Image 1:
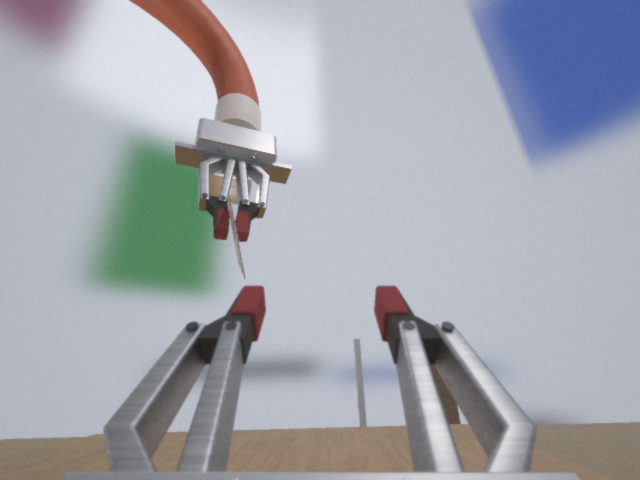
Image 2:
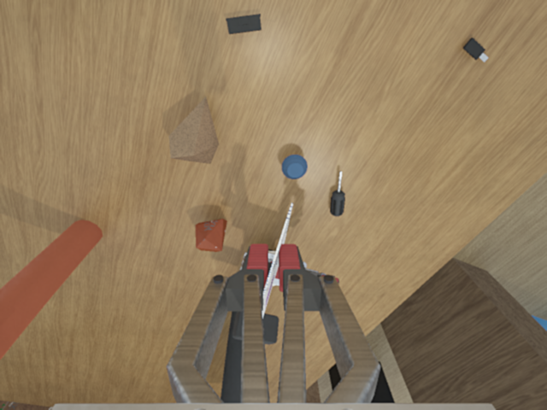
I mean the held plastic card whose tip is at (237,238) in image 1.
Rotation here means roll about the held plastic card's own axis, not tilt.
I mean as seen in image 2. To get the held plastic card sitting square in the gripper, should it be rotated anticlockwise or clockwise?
Anticlockwise

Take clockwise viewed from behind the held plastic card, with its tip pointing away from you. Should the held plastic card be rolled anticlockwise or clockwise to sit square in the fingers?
Anticlockwise

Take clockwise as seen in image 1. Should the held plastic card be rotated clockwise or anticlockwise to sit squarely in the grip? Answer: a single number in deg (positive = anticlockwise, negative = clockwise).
-16.9

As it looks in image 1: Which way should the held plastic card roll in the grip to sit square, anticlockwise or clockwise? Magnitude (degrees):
16.9 degrees clockwise
